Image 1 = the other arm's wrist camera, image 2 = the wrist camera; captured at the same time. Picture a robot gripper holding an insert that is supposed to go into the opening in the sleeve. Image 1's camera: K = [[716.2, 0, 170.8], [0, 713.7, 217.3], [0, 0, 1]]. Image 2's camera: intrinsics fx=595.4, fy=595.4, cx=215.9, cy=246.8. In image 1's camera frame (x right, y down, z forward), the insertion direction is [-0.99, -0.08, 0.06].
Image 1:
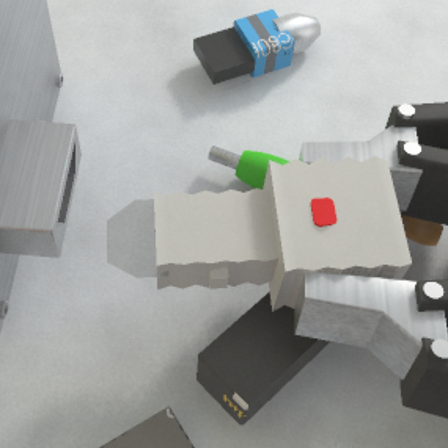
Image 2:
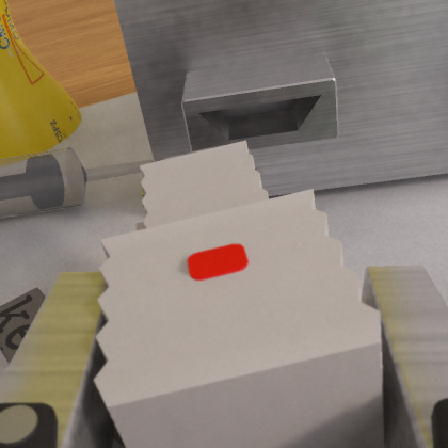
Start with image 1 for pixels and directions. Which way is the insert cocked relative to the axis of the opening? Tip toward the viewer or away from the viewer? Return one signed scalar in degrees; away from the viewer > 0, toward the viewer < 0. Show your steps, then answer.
If it were straight, the insert would be seen about 82° from end-on
It's seen about 86° from end-on
Its rear end leans 86 - 82 = 4° away from the viewer, so its tip points toward the viewer
Final answer: -4

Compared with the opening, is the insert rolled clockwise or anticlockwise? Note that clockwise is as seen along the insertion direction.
anticlockwise

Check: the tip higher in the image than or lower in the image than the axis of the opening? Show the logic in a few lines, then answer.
Tip at (107, 243), opening at (68, 190)
Gap along the axis ≈ 12.9 mm
Pushed straight in, it lands at (58, 239)
Its miss has a component of 49.9 px toward the bottom of the picture
Scale that way ≈ 3.77 px/mm
Offset = 49.9 / 3.77 = 13.2 mm
Final answer: lower

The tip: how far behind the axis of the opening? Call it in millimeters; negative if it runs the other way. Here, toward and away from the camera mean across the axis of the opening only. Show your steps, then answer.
Image 1: tip at (107, 243), opening at (68, 190)
Image 2: tip at (194, 157), opening at (261, 120)
Let g be the gap along the axis, d the offset away from image 1's camera, and s the offset downward in image 1
s ≈ 13.3 mm
In image 1 it looks 11.0 mm out along the axis: 0.98 g + 0.2 d - 0.01 s = 11.0
In image 2 it looks 6.0 mm out along the axis: 0.41 g + 0.77 d + 0.48 s = 6.0
Solving: g = 12.9 mm, d = -7.3 mm
Final answer: -7.3
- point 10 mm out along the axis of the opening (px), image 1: (104, 193)
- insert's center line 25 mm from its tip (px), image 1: (203, 239)
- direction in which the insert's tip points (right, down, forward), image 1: [-1.00, 0.04, -0.03]
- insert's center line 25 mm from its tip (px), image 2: (208, 218)
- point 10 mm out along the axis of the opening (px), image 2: (263, 139)
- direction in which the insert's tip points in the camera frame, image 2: [-0.13, -0.57, 0.81]
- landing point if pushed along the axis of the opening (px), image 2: (196, 131)

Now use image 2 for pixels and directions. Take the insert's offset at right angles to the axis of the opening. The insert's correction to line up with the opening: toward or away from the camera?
Toward
